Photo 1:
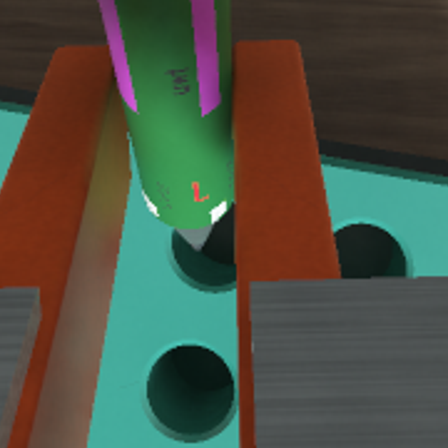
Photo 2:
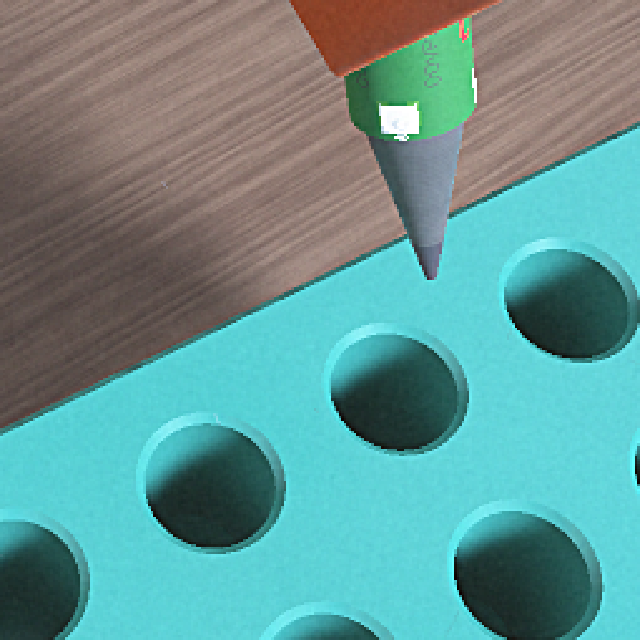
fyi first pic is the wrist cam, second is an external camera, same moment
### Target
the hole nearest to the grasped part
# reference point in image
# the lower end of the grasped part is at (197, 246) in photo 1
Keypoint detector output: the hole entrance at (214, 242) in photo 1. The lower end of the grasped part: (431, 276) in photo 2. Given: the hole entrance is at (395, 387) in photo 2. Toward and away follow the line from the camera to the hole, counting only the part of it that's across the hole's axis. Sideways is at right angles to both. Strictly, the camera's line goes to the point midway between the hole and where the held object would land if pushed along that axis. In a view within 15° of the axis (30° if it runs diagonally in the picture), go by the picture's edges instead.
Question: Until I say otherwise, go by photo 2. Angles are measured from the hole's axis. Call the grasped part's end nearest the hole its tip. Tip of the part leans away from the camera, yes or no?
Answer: No

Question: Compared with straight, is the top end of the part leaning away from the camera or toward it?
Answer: Away

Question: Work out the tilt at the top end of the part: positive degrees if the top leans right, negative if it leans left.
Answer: -23°

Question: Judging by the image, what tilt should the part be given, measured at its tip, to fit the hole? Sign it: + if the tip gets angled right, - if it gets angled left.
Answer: -23°
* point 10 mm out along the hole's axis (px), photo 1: (209, 247)
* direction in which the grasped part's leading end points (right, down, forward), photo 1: [0.03, 0.52, 0.86]
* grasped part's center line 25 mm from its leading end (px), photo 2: (410, 93)
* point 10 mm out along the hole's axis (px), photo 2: (411, 353)
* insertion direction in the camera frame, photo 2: [0.00, 0.49, 0.87]
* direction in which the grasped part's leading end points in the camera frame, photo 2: [0.23, 0.78, 0.58]
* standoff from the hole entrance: 27 mm
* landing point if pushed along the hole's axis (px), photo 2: (385, 376)
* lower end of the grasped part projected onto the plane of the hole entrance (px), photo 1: (214, 232)
